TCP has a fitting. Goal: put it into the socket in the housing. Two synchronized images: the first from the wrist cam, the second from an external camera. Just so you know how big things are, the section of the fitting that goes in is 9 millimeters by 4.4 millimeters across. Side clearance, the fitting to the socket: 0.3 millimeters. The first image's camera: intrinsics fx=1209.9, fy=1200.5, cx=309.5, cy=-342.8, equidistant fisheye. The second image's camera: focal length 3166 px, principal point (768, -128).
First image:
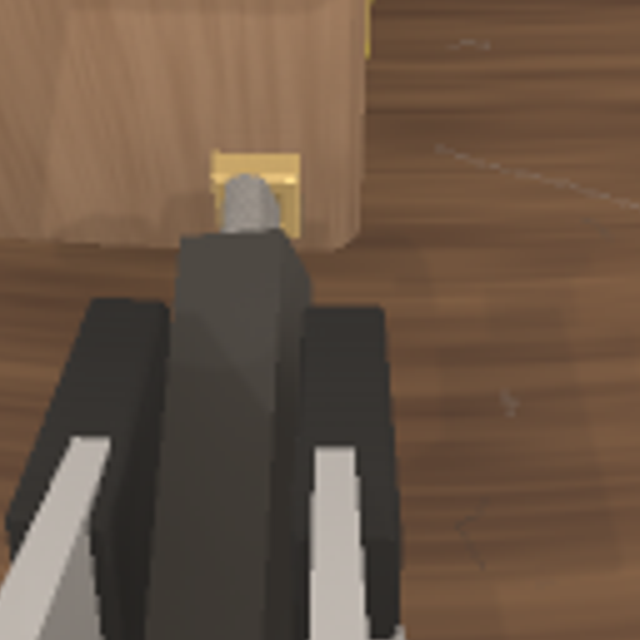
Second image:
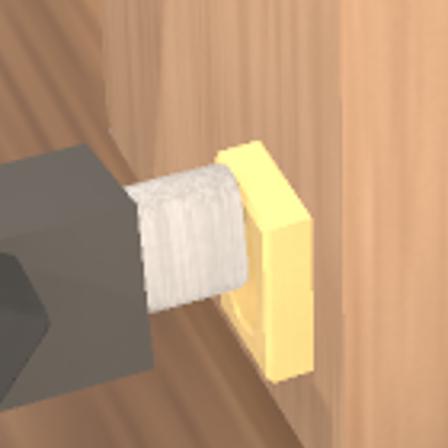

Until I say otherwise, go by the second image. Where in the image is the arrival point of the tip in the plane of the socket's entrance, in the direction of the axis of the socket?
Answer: (237, 223)
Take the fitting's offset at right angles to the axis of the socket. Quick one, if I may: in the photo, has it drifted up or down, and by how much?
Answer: Up, 3 mm
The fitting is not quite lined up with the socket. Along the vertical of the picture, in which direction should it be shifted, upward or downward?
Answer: Downward
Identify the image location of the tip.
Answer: (234, 224)
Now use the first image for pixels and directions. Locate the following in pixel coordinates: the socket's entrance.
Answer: (257, 211)
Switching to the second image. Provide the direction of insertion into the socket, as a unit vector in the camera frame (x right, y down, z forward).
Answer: [0.86, -0.23, 0.45]
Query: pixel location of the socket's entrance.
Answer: (240, 269)
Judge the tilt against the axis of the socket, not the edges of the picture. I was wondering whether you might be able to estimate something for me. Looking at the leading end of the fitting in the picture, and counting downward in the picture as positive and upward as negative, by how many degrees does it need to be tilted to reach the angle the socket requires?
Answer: -2°
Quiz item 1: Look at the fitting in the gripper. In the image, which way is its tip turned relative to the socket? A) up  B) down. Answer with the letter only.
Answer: B
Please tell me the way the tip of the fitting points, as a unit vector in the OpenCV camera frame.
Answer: [0.87, -0.20, 0.45]
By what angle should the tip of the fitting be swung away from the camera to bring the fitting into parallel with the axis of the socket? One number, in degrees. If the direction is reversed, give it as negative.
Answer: 0
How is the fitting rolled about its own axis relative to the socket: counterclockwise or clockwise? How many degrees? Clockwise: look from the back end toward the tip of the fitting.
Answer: 13° counterclockwise
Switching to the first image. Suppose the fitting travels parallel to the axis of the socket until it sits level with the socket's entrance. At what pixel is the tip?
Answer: (253, 193)
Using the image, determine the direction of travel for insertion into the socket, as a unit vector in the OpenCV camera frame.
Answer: [0.01, -0.56, 0.83]
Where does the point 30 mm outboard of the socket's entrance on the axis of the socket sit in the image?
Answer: (245, 473)
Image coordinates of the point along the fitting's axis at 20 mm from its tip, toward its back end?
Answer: (241, 367)
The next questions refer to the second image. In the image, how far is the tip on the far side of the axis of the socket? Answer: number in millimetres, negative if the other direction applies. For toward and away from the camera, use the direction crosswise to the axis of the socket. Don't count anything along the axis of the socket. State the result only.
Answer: -2
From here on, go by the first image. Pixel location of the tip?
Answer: (253, 195)
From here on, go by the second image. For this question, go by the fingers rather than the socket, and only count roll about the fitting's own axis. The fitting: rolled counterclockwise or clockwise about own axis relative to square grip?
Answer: counterclockwise
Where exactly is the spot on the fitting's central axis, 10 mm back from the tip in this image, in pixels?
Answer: (89, 262)
